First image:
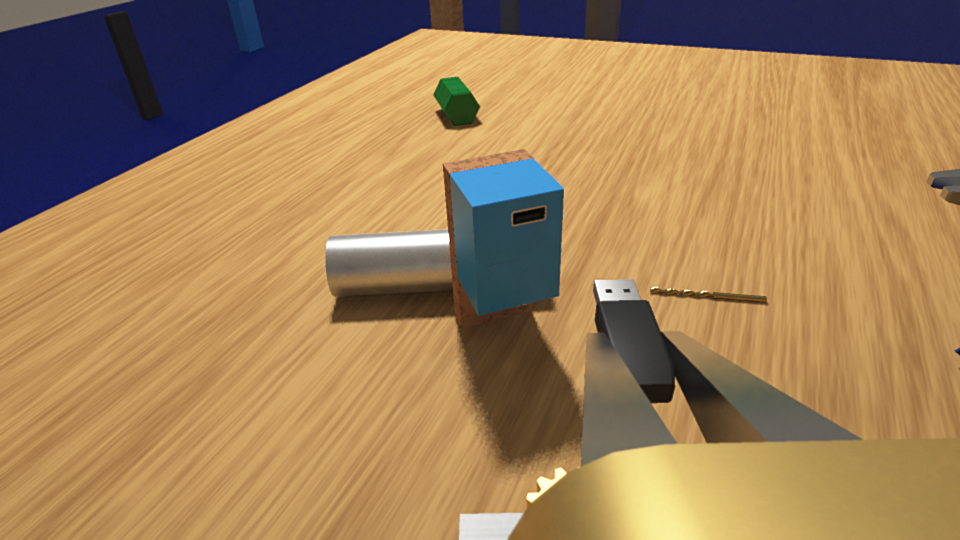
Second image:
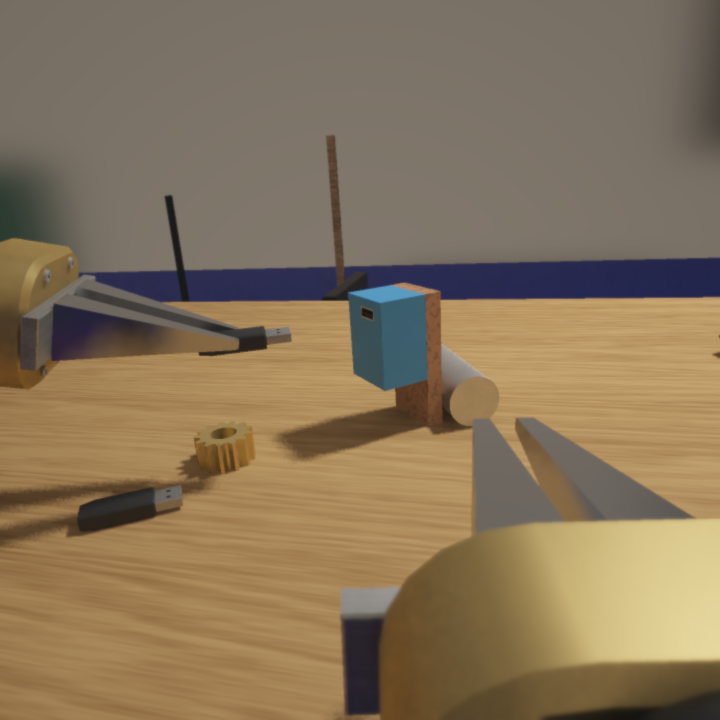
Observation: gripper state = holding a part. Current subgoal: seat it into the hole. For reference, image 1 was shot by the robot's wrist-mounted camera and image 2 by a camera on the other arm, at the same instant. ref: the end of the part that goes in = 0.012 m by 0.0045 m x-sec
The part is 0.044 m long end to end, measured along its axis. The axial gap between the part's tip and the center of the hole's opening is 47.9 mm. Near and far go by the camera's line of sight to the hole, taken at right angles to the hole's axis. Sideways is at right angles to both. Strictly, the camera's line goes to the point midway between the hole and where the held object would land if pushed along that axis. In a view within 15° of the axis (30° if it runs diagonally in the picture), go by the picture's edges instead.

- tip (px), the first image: (613, 285)
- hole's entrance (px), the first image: (528, 215)
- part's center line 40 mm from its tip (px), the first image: (644, 382)
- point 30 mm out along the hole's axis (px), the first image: (564, 258)
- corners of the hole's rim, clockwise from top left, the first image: (512, 213), (544, 206), (544, 218), (513, 224)
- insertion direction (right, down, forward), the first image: [-0.32, -0.53, 0.79]
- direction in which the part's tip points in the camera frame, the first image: [-0.01, -0.58, 0.81]
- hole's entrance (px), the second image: (367, 313)
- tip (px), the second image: (290, 334)
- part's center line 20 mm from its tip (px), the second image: (249, 339)
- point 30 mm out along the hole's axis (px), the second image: (316, 323)
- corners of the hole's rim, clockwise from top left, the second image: (361, 307), (372, 311), (373, 320), (361, 315)
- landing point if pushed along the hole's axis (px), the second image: (374, 317)
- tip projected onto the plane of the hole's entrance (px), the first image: (548, 213)

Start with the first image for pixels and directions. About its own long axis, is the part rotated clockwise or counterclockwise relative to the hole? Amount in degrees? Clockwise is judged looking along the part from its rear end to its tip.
clockwise, 1.0°

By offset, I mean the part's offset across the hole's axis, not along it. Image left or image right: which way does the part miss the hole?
Image right

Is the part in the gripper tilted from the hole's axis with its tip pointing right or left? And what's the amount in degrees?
right, 15.0°

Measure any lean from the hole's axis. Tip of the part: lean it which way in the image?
Left

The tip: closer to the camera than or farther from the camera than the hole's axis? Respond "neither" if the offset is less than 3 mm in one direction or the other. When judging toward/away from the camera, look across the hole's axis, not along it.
farther

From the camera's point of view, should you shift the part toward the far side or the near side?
The near side

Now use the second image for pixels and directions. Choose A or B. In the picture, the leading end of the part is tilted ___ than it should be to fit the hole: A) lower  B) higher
A

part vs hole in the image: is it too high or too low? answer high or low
low

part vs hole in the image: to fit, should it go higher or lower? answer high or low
high
